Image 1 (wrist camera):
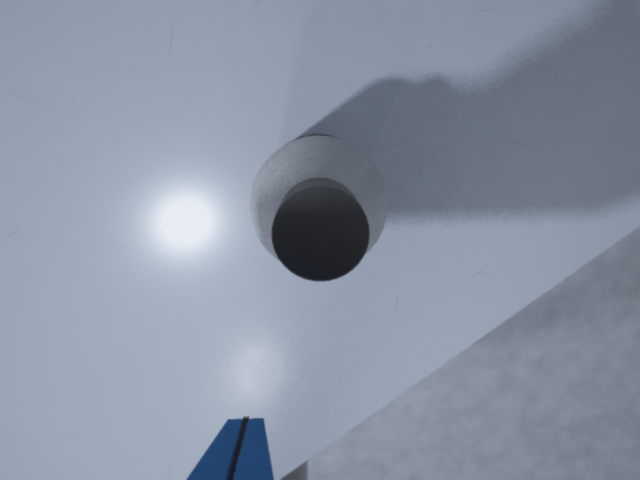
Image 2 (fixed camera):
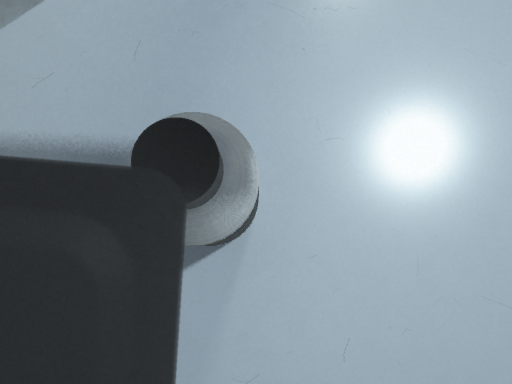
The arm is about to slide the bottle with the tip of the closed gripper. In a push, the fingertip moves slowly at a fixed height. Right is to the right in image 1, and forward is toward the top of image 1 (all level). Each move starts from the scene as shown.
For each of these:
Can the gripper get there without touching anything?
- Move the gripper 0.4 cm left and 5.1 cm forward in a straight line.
Yes.
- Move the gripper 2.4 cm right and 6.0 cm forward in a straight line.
Yes.
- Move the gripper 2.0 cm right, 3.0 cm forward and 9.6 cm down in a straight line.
No.
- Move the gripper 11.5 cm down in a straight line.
Yes.
